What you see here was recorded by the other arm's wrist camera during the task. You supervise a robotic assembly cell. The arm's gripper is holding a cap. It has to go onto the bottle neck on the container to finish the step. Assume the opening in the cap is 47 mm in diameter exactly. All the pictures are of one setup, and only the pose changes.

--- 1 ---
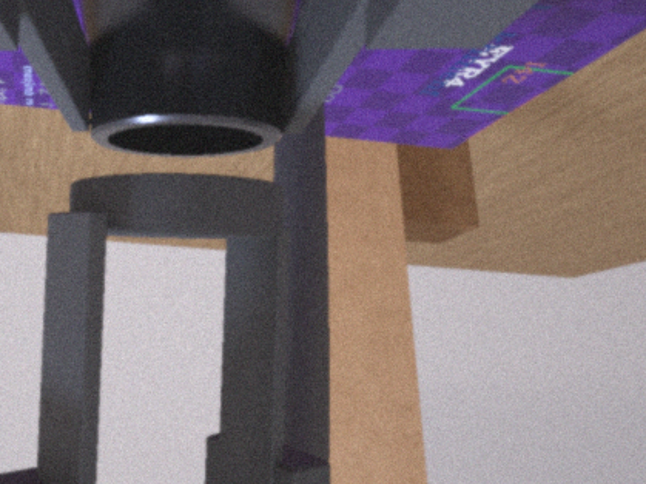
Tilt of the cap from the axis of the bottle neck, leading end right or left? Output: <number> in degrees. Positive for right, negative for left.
0
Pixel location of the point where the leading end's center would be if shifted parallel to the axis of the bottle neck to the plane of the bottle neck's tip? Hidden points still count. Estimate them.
(176, 143)

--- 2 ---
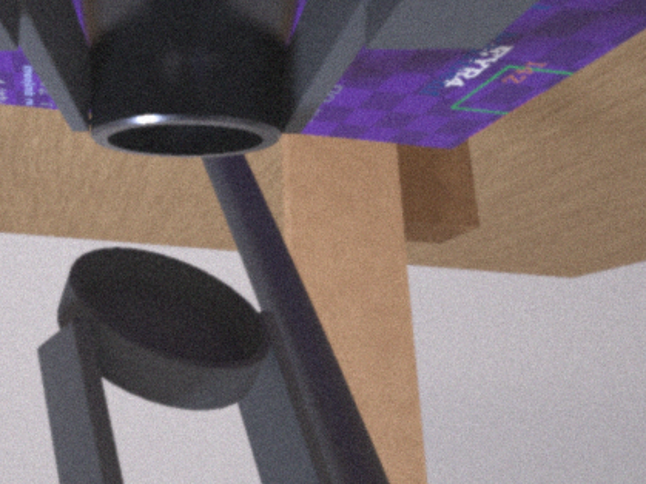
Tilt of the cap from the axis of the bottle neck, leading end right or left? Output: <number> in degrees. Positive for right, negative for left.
+19
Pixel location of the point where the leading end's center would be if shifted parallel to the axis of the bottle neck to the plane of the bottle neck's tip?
(174, 144)

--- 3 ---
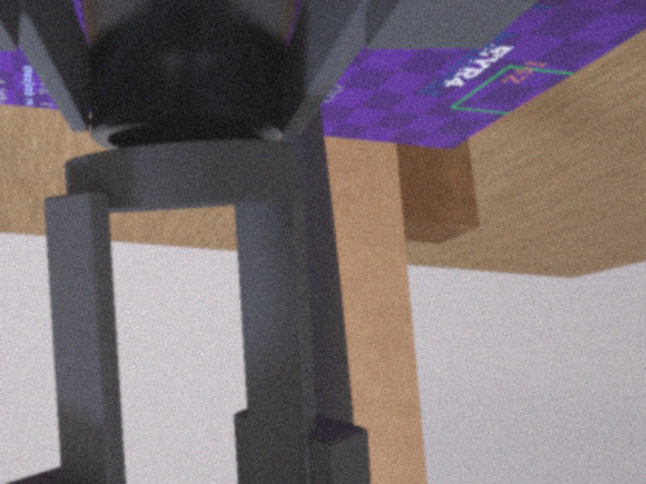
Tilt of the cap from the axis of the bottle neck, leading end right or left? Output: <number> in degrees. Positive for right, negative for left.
-5
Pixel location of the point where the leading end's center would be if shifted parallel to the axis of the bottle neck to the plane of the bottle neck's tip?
(177, 134)

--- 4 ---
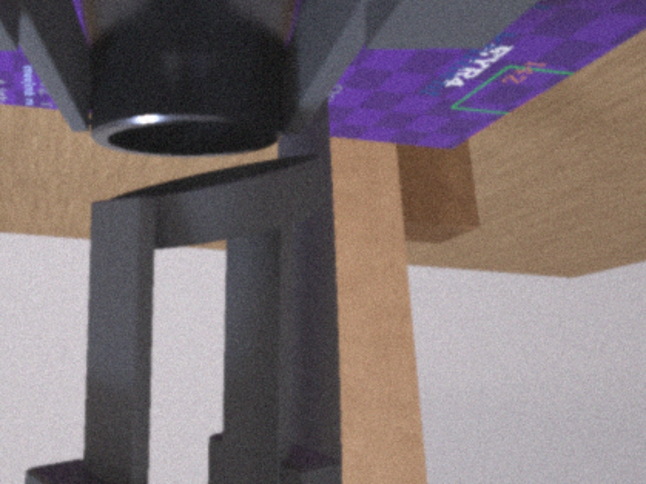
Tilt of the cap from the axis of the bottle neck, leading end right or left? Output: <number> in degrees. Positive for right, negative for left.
-13
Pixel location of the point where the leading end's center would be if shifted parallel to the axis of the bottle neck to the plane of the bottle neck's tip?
(210, 143)

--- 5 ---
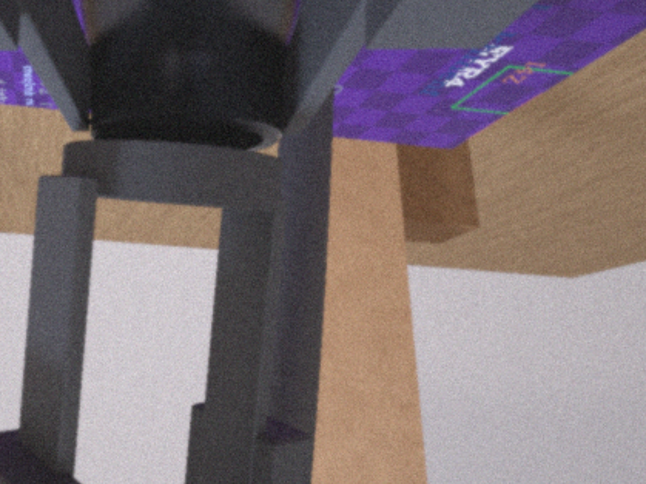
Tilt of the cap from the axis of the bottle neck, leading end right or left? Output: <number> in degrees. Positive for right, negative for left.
+4
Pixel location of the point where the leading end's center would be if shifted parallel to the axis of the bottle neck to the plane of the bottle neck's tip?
(171, 139)

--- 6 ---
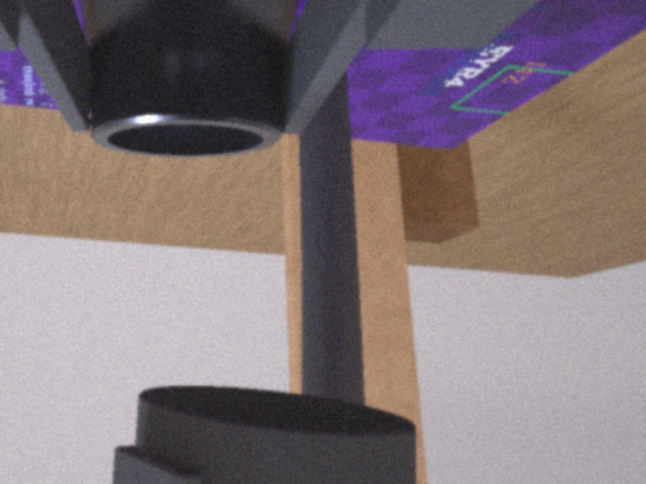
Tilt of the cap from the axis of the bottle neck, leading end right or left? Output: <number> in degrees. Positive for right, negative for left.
+2
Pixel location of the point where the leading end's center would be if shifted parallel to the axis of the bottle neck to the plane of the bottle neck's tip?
(273, 119)

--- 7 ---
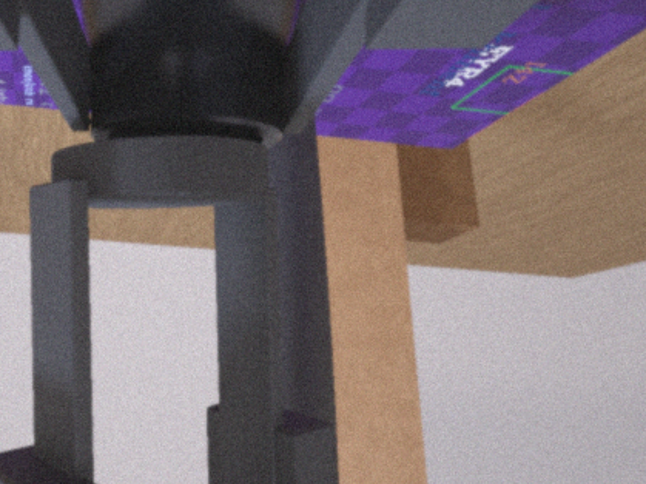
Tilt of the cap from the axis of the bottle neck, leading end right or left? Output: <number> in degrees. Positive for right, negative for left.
-3
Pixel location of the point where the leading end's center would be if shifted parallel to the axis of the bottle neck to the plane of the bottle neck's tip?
(158, 141)

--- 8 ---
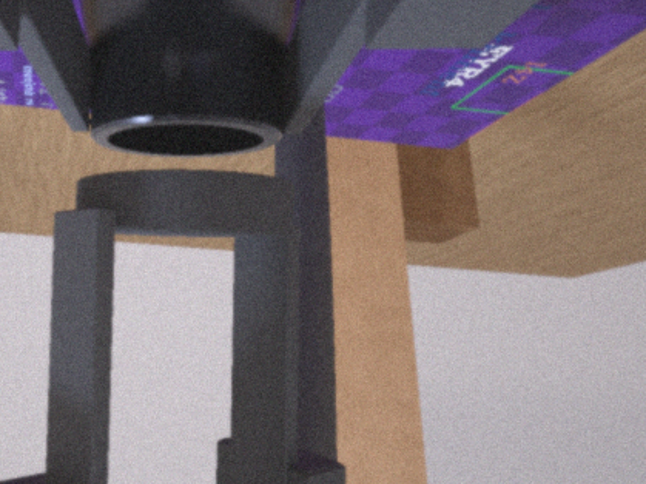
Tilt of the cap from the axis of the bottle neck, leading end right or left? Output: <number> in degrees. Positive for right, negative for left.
0
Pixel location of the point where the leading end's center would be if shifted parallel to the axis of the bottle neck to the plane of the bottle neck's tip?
(184, 141)
